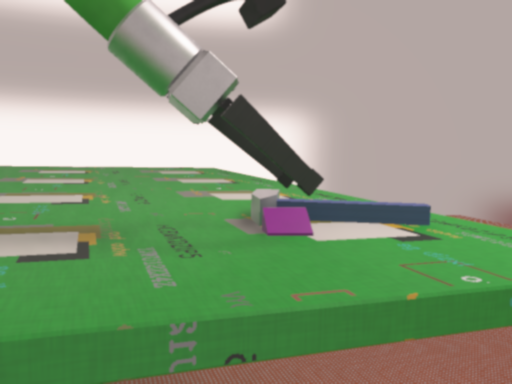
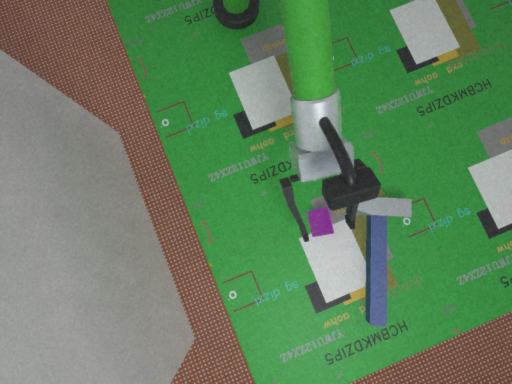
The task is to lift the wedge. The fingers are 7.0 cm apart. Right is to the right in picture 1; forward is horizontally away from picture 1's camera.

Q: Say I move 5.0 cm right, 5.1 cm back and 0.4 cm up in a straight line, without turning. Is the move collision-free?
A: Yes
